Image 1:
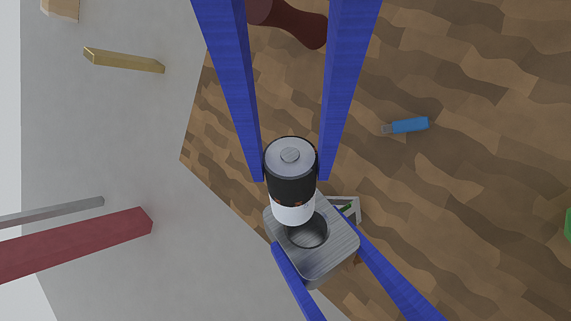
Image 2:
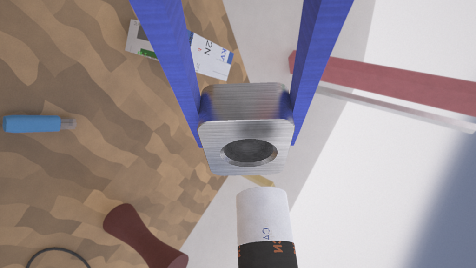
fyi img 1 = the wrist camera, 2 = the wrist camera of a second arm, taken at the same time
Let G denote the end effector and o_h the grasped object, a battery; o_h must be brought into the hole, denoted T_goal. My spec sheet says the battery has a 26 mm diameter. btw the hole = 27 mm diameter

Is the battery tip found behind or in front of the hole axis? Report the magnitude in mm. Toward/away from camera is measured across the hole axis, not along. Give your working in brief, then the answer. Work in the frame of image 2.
Image 2: tip at x=260, y=195, hole at x=248, y=154
Image 1: tip at x=292, y=206, hole at x=307, y=226
Let g be the gap along the axis, d the offset away from image 2's camera, and s the offset to the right in image 2
s ≈ 5.4 mm
In image 2 it looks 21.4 mm out along the axis: 0.88 g + 0.48 d - 0.01 s = 21.4
In image 1 it looks -9.4 mm across the axis (right is positive): -0.67 d - 0.75 s = -9.4
Solving: g = 20.0 mm, d = 8.0 mm
So: Behind, 8.0 mm
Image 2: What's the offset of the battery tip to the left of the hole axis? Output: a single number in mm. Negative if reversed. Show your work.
Tip at x=260, y=195, hole at x=248, y=154
Gap along the axis ≈ 20.0 mm
Pushed straight in, it lands at x=258, y=160
Its miss has a component of 9.8 px to the right
Scale that way ≈ 1.82 px/mm
Offset = 9.8 / 1.82 = 5.4 mm
So: -5.4
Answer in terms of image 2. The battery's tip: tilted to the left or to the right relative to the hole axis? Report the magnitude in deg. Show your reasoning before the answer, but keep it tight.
Tip at x=260, y=195
30 mm back along its center line: x=267, y=261
If it were straight, that would be at x=264, y=261
The difference has a component of 2.3 px to the right
At about 2.26 px/mm, that's 2.3 / 2.26 = 1.0 mm
Its back end leans asin(1.0 / 30) = 2° that way, so its tip points to the left
So: Left, 2°
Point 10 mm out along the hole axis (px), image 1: x=307, y=219
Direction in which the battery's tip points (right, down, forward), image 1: [0.04, 0.60, 0.80]
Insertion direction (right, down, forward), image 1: [0.02, 0.63, 0.78]
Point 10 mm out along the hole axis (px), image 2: x=249, y=171
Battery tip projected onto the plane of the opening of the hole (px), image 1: x=293, y=221
